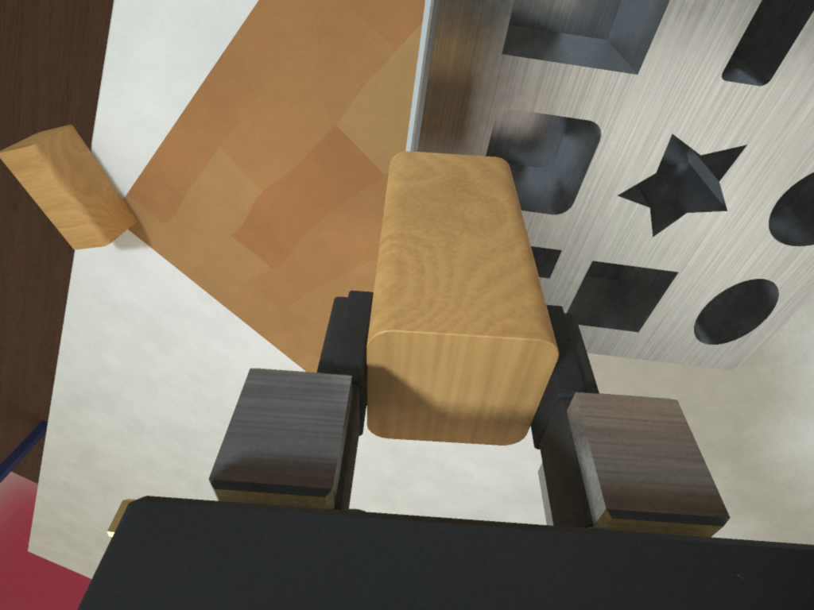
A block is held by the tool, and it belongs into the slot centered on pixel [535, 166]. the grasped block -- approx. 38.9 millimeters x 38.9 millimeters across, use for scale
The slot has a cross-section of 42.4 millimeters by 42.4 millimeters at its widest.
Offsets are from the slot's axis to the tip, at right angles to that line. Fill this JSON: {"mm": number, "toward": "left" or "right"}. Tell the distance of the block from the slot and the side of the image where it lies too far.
{"mm": 35, "toward": "left"}
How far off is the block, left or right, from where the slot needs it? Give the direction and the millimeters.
35 mm left
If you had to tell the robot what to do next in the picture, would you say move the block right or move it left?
I'd say move it right.
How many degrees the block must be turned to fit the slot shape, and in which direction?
4° clockwise
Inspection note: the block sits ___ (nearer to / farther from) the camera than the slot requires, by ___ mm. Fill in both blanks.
Nearer to, 15 mm
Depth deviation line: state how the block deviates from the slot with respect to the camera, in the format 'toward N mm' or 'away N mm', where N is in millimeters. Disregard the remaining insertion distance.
toward 15 mm
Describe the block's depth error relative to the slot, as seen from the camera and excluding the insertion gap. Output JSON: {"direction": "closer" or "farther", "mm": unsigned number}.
{"direction": "closer", "mm": 15}
